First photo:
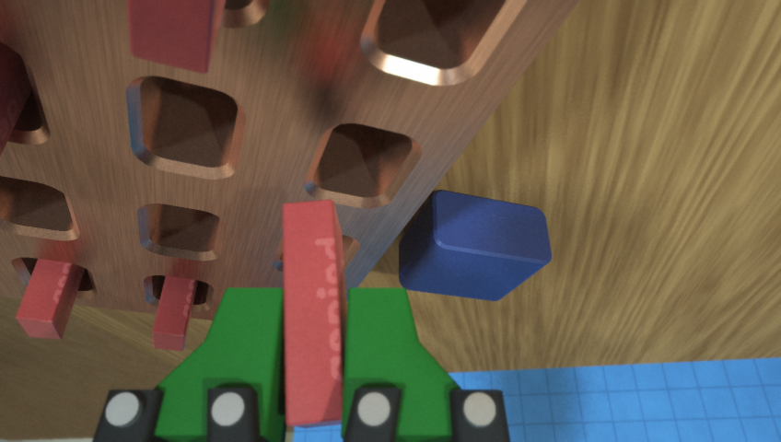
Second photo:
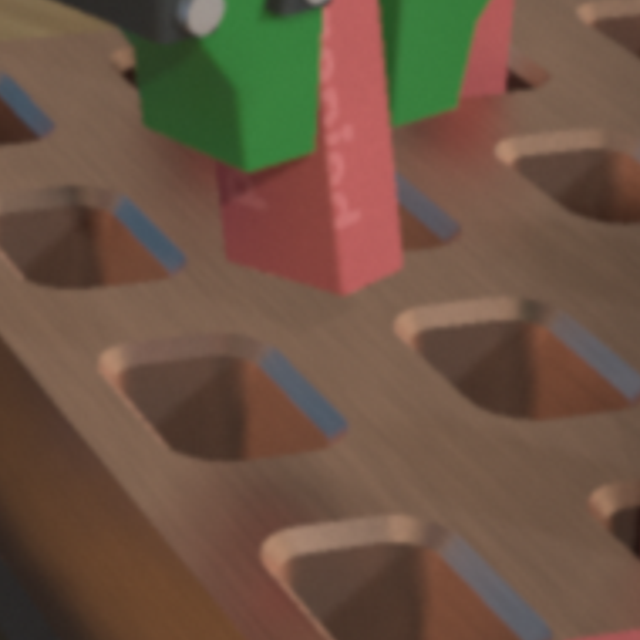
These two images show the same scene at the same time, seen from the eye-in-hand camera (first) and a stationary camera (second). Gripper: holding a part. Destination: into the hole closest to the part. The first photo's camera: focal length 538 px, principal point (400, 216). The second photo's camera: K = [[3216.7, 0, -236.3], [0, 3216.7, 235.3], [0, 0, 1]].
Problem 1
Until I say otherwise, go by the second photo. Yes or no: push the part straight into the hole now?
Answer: No. Tilt the part's back end 9° right, pivoting on its tip. Turn it 20° clockwise, as seen from its back end. Shift the part 9 mm left and 3 mm to the near side. Then slide it straight in.
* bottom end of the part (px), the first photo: (314, 219)
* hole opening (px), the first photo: (360, 170)
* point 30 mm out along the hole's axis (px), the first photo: (354, 303)
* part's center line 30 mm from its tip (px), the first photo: (320, 380)
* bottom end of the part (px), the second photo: (313, 265)
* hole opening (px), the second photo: (220, 394)
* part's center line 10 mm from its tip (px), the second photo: (303, 176)
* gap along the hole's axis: 15 mm
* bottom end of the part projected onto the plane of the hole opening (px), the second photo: (303, 389)
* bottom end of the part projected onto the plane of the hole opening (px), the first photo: (320, 158)
